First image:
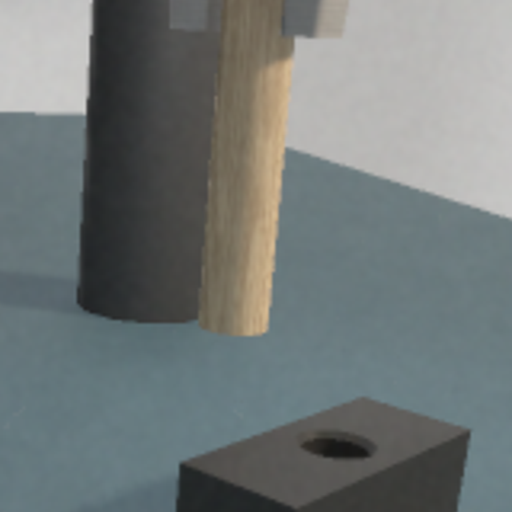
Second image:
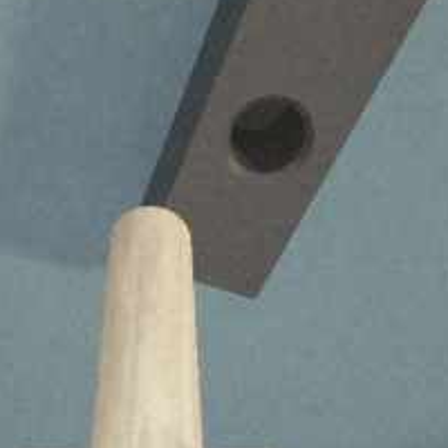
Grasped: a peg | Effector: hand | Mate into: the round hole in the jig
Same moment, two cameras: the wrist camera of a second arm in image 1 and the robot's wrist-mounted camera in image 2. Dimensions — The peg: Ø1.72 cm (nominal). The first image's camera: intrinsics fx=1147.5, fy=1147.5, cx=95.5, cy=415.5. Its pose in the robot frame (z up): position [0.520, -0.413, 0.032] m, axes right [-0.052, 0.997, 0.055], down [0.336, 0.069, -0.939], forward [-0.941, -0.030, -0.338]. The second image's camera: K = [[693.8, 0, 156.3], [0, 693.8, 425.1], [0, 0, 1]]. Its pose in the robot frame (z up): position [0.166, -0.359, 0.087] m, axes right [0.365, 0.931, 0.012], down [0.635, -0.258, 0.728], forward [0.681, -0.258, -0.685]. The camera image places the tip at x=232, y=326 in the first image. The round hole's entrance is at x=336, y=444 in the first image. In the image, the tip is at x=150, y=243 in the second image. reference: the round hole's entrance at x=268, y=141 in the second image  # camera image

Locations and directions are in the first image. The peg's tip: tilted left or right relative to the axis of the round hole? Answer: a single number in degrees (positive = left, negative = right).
-1
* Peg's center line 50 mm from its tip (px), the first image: x=250, y=120
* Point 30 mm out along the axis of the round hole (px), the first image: x=351, y=331
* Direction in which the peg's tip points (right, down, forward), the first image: [-0.04, 0.94, 0.33]
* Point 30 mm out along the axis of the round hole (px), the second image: x=286, y=207
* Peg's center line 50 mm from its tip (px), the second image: x=147, y=409
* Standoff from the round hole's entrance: 28.6 mm
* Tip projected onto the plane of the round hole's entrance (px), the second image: x=149, y=178
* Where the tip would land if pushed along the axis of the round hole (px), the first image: x=222, y=433
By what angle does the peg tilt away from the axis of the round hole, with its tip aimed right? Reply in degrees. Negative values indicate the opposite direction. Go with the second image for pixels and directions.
1
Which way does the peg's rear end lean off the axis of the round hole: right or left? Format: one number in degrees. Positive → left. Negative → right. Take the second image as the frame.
1
